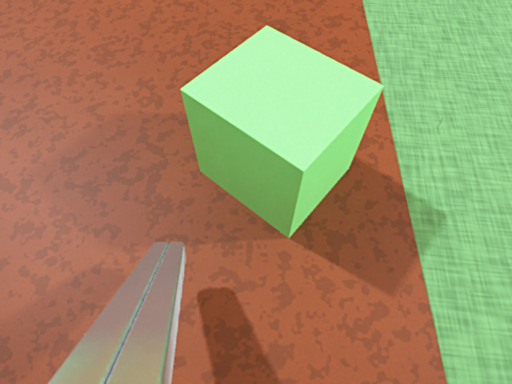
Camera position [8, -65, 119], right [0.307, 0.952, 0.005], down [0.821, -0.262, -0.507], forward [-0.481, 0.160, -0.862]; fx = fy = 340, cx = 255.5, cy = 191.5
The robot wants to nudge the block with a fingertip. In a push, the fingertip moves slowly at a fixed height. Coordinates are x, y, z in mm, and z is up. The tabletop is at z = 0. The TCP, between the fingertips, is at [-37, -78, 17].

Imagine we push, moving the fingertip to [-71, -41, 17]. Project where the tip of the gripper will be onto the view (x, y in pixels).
[251, 141]

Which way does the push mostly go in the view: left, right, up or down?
up

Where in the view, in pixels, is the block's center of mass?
[278, 135]

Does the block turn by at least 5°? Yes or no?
Yes

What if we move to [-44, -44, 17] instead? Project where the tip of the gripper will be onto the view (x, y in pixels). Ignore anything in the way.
[265, 203]
